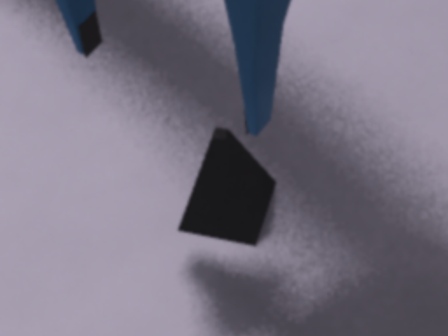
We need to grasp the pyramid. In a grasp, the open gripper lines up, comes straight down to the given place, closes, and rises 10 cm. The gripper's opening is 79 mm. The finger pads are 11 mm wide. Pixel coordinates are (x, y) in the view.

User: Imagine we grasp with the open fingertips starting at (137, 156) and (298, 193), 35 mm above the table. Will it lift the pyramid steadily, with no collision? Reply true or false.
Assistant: true
